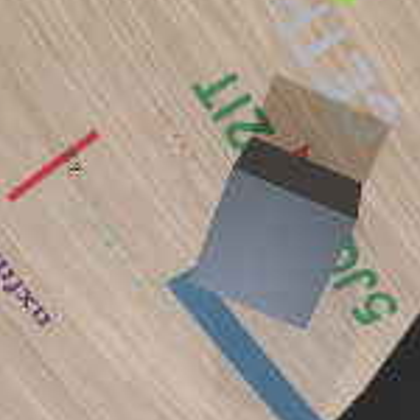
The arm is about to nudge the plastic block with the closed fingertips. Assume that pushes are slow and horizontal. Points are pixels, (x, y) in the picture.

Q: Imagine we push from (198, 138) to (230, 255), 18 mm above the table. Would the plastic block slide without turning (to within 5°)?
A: No.
